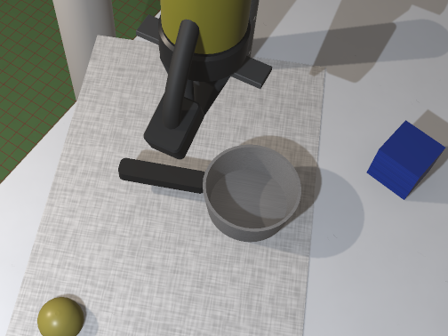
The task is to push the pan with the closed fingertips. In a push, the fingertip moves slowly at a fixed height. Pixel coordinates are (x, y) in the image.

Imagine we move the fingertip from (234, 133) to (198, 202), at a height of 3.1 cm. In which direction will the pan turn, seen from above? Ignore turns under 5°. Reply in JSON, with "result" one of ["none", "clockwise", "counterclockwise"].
{"result": "counterclockwise"}
